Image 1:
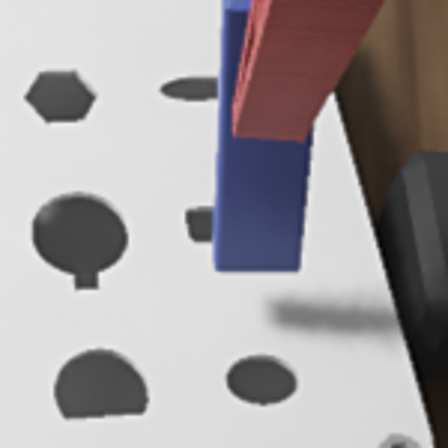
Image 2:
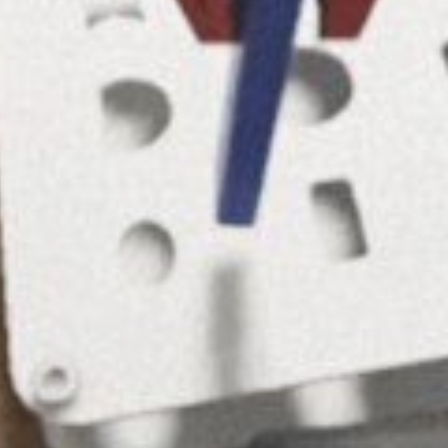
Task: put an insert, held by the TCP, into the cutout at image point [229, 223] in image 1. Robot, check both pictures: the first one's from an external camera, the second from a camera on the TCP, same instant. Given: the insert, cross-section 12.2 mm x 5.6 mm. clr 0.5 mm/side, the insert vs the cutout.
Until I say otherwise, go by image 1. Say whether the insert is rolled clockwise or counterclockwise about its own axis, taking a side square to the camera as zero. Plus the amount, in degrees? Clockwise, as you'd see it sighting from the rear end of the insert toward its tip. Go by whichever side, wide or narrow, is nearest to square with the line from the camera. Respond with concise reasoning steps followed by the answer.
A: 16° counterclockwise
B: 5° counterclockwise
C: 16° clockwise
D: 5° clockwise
Across its tip, its midline runs from [218, 261] to [293, 262]
Square to the camera, that would run from [218, 258] to [293, 265]
So it's rolled about 5° counterclockwise
So: B
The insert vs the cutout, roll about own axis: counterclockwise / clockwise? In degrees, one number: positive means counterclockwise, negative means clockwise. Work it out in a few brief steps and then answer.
Across its tip, its midline runs from [218, 261] to [293, 262]
Matched to the cutout, that would run from [219, 266] to [292, 257]
So it's rolled about 9° clockwise
So: -9
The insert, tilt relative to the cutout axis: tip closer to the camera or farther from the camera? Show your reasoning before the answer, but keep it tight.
If it were straight, the insert would be seen about 33° from end-on
It's seen about 41° from end-on
Its rear end leans 41 - 33 = 8° farther from the camera, so its tip points closer to the camera
So: Closer
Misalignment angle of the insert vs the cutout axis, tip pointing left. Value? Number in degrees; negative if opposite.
-8
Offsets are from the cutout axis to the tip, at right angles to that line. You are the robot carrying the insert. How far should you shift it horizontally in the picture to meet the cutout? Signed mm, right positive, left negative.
-5.3 mm
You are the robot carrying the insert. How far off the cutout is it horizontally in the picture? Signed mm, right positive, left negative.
+5.3 mm
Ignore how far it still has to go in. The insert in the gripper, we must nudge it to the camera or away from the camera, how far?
Away from the camera, 12.7 mm.
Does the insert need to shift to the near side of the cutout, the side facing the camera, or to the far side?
far
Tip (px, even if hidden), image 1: [256, 261]
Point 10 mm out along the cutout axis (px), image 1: [238, 186]
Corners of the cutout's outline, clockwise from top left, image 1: [182, 207], [267, 202], [275, 238], [189, 244]
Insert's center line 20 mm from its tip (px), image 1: [262, 161]
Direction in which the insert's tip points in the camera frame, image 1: [0.05, 0.75, 0.66]
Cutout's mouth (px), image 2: [338, 219]
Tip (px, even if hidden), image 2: [234, 193]
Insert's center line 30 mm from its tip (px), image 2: [264, 28]
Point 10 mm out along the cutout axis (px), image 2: [340, 181]
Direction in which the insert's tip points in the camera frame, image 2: [-0.14, 0.63, 0.77]
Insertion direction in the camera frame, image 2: [0.02, 0.54, 0.84]
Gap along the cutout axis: 11.2 mm
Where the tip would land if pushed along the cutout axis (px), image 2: [238, 234]
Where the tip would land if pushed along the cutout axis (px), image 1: [244, 302]
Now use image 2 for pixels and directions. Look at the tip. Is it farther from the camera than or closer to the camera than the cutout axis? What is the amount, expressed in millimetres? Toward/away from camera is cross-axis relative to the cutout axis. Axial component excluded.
Closer, 2.1 mm
